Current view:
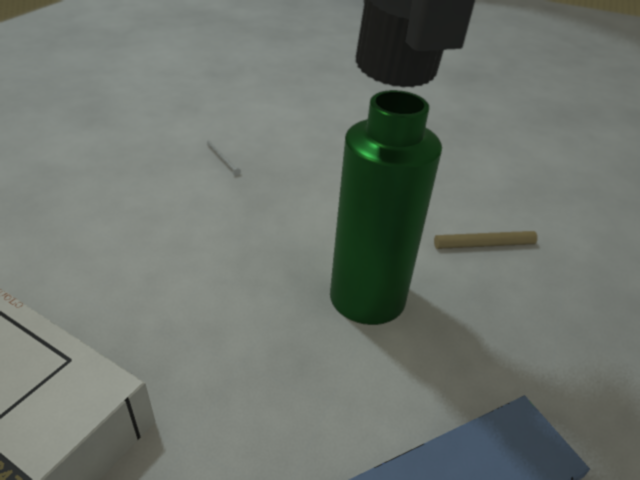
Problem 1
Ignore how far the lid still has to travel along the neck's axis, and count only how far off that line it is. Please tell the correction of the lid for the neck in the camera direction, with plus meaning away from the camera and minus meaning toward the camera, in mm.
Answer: +2 mm
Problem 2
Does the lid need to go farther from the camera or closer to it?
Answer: Farther from the camera, by 2 mm.
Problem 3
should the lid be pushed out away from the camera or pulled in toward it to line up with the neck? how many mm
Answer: pushed out away from the camera, 2 mm
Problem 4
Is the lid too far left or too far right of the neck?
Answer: left
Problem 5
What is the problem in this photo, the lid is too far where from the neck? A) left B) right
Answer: A
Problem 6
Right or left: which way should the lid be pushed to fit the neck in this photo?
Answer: It should be pushed to the right.
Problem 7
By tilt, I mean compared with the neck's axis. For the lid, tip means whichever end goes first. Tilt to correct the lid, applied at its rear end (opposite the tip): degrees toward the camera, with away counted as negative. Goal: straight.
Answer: -7.6°
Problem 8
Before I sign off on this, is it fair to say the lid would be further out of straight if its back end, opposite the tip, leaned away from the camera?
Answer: No
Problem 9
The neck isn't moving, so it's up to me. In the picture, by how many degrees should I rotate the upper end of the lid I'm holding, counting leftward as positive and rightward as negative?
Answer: 3.9°
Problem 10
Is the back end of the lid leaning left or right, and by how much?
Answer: Right, 3.9°
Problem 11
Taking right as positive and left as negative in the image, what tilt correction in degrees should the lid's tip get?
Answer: 3.9°
